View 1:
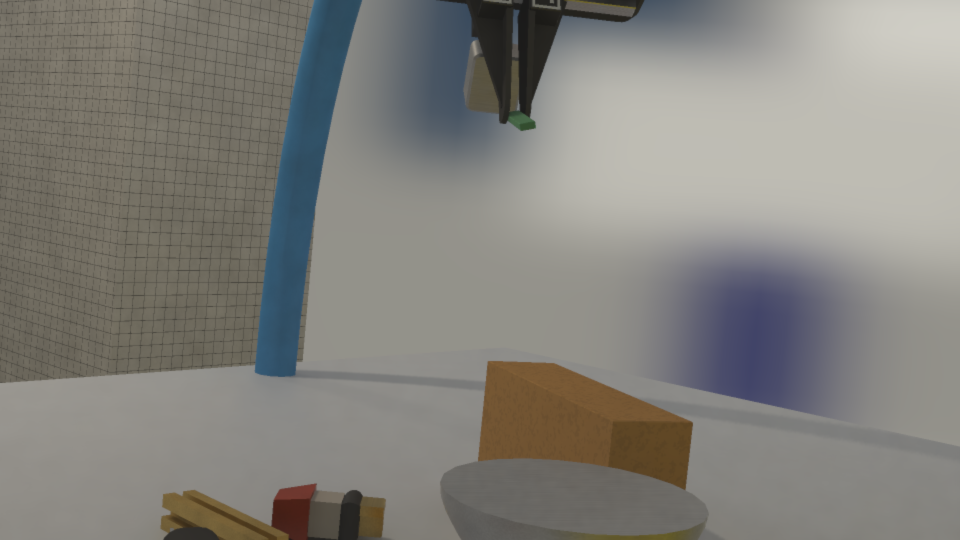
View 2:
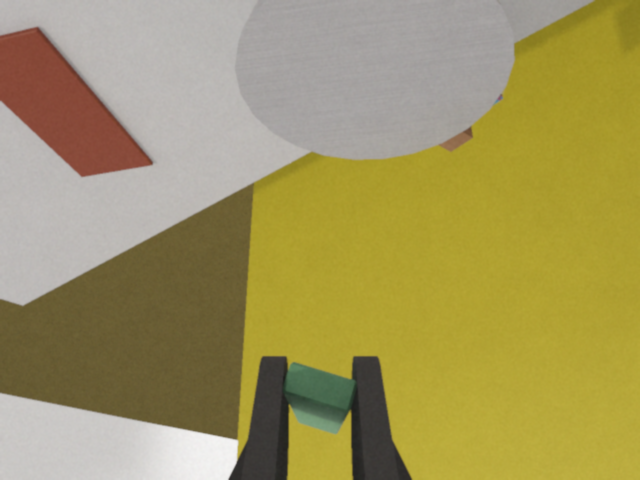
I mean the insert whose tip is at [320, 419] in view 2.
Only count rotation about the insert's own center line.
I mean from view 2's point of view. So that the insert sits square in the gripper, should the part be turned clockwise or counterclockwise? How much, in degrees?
17° counterclockwise
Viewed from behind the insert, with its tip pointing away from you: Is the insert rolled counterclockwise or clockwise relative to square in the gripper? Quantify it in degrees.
17° clockwise
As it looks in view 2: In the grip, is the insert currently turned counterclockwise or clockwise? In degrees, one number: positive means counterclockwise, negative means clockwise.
-17
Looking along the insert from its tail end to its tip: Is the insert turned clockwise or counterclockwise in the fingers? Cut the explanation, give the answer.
clockwise
